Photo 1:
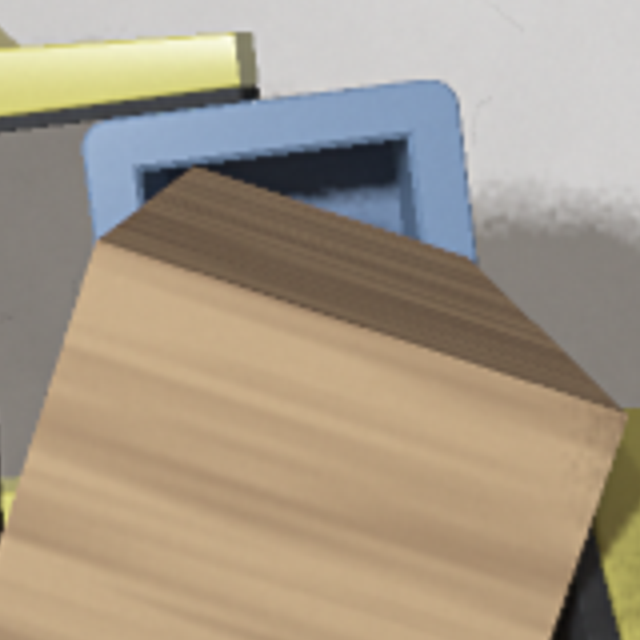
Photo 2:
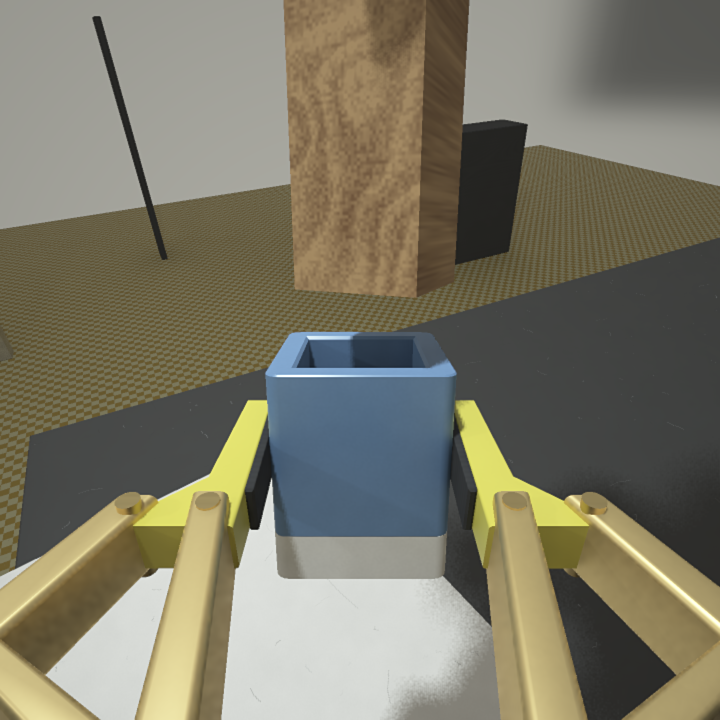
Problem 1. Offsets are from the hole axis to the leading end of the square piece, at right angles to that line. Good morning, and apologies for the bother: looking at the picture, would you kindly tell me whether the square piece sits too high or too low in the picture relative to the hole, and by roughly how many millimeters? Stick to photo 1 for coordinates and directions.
Too low, by 4.6 mm

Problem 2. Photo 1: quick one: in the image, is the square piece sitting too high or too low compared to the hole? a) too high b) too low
b

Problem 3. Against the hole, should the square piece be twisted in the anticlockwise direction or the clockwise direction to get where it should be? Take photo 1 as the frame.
anticlockwise

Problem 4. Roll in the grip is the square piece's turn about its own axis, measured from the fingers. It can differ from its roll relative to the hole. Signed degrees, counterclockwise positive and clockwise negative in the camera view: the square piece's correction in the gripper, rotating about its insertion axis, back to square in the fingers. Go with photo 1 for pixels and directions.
18°

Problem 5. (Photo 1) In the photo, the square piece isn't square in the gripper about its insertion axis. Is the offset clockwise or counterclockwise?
Clockwise

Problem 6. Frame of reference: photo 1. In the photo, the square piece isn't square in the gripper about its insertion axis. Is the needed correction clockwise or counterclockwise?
Counterclockwise
